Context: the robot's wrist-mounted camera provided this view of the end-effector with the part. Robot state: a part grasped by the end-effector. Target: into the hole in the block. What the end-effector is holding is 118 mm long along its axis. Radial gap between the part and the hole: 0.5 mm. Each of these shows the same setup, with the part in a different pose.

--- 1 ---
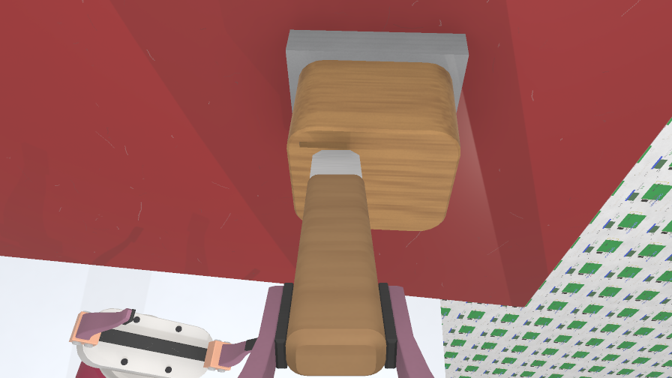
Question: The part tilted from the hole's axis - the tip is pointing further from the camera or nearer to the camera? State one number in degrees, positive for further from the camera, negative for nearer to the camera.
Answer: +27
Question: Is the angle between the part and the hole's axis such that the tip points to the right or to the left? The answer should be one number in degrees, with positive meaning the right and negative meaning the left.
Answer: -1

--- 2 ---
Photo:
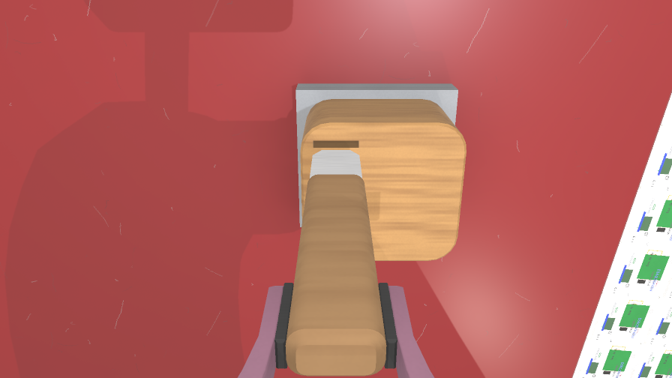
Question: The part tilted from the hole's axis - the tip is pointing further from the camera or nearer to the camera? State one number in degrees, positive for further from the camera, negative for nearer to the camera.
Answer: 0
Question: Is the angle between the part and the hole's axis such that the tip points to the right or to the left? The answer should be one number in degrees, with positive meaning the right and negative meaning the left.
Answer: 0

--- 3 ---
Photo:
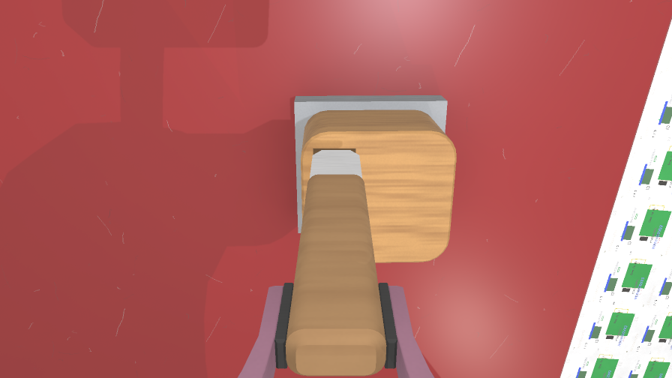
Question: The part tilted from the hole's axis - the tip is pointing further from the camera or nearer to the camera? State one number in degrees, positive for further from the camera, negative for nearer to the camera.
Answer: -2
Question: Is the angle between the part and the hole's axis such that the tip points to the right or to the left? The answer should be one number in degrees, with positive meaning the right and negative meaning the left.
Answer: +2

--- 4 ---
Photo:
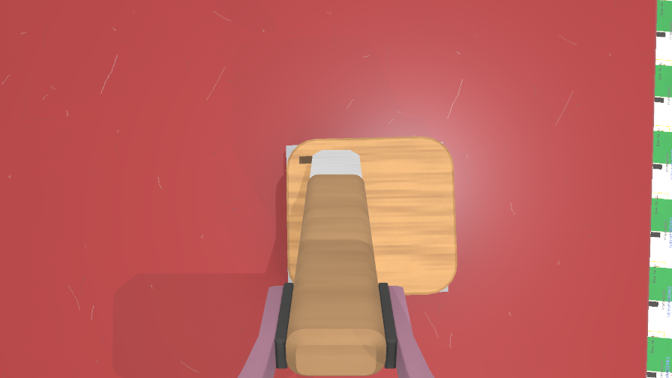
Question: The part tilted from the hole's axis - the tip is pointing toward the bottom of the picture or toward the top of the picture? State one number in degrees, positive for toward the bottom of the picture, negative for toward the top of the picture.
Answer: -27
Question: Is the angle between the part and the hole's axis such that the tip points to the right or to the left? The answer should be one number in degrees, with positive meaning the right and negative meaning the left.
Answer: -1

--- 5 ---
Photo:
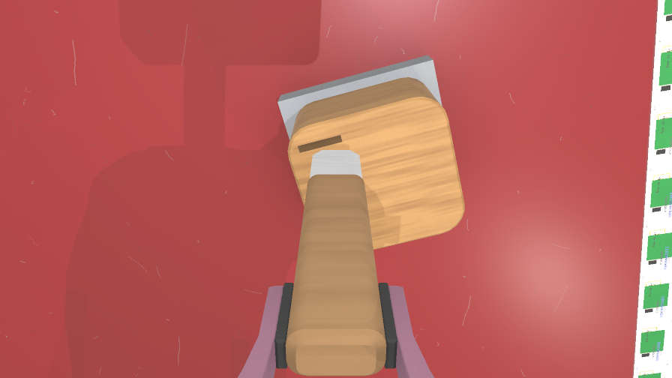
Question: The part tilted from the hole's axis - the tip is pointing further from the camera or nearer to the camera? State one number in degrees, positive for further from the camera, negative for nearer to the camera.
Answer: 0
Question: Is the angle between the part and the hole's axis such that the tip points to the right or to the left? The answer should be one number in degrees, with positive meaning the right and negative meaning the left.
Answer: 0

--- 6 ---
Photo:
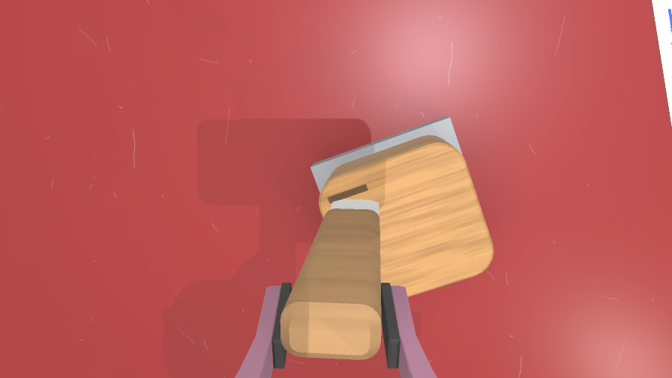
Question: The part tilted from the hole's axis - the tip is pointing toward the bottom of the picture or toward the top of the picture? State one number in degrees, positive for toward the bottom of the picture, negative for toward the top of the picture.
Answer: 0
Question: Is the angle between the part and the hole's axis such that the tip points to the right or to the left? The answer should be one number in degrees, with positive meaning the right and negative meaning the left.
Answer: 0

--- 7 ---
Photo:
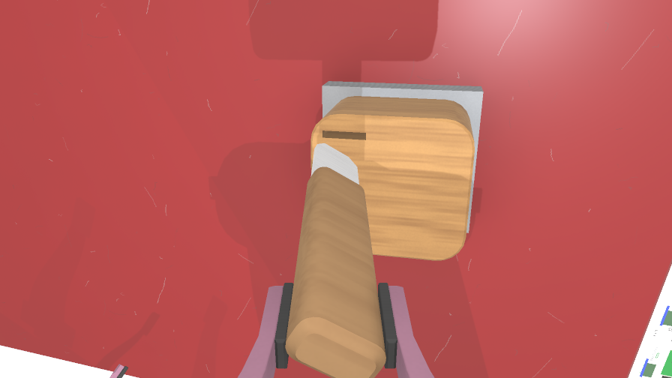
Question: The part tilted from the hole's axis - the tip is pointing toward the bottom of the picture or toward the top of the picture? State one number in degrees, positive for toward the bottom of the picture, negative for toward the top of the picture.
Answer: -2
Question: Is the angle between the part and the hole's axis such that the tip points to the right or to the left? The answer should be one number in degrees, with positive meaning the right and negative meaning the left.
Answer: -11

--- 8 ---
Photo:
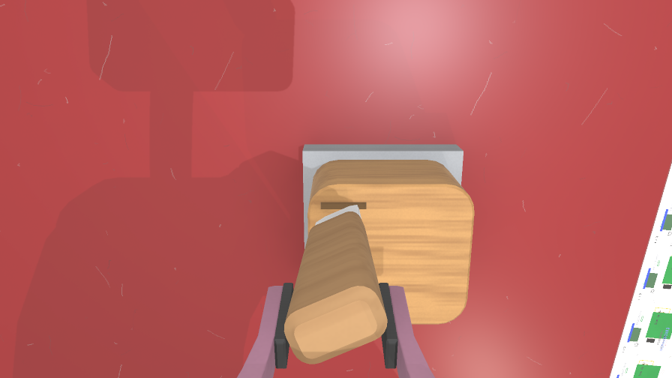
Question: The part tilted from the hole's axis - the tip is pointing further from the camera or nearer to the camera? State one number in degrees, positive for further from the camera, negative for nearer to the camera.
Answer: +9
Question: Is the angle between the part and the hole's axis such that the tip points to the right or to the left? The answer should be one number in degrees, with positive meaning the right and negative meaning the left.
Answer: 0
